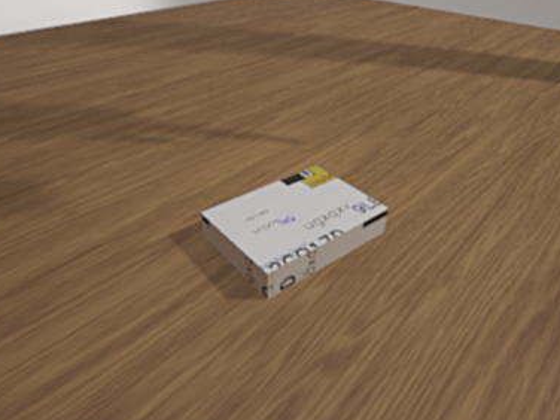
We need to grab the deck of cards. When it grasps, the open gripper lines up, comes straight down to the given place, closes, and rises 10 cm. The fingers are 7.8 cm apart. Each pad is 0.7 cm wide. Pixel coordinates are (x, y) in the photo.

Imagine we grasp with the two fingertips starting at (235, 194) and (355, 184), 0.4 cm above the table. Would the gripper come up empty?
Yes
